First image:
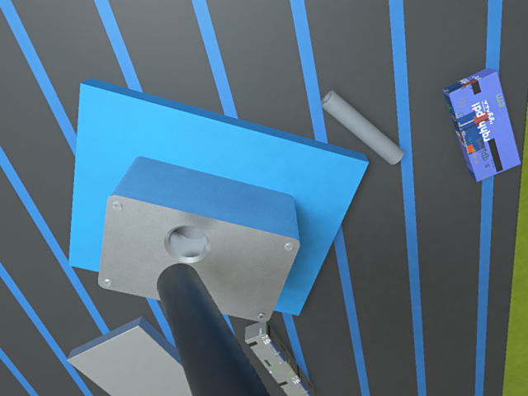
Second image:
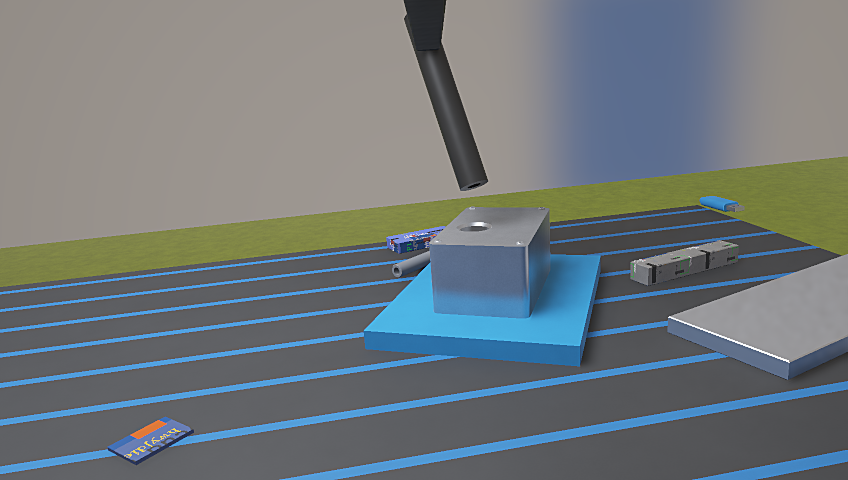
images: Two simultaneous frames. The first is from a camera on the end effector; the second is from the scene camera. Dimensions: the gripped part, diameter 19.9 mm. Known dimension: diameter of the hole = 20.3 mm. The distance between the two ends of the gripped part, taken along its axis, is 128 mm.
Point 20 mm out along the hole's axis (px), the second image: (472, 198)
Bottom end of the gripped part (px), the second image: (474, 185)
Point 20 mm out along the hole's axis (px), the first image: (179, 269)
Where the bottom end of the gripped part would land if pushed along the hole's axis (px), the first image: (188, 246)
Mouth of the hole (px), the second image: (474, 226)
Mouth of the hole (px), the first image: (187, 244)
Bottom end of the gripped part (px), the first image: (178, 283)
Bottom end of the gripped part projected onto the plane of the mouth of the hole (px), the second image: (476, 226)
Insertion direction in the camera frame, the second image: [0.07, 0.96, 0.27]
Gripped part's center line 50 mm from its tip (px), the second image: (451, 117)
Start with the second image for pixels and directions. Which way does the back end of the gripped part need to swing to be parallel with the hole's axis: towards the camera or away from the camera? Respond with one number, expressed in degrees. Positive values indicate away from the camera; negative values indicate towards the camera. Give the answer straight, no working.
-23
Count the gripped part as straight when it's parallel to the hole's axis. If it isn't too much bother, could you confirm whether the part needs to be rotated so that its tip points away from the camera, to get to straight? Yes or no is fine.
Yes
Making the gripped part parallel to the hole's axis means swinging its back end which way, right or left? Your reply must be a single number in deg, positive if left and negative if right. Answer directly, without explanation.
-15
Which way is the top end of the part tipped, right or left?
It's tipped left.
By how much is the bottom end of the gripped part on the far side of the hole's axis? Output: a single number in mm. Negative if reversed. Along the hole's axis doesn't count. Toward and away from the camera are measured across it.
1
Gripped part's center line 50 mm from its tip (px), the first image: (205, 341)
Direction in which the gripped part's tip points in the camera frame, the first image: [-0.37, -0.21, 0.90]
